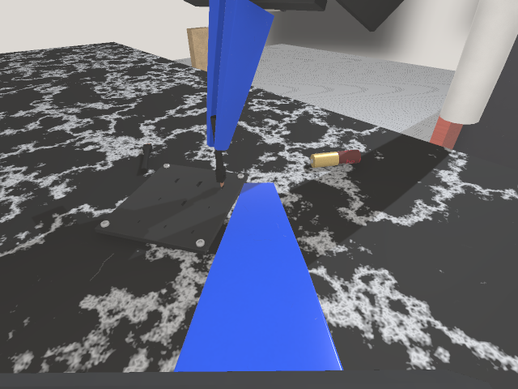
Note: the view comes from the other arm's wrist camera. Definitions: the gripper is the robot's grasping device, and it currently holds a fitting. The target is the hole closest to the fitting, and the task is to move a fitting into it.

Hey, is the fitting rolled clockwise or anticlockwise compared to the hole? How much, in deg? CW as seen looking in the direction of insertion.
Can't tell exactly from this view: somewhere between 29.0° clockwise and 42.0° anticlockwise. I'd look again from closer, or from another side.

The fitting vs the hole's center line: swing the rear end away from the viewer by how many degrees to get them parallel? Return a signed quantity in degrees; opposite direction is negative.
0.0
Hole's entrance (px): (222, 187)
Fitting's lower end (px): (222, 185)
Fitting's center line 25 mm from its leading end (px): (219, 161)
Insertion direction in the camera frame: [0.01, 0.81, 0.59]
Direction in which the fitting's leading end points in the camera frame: [0.01, 0.81, 0.59]
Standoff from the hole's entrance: 1.7 mm
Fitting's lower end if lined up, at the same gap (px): (222, 185)
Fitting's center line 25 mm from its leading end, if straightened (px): (219, 161)
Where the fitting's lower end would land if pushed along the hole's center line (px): (222, 187)
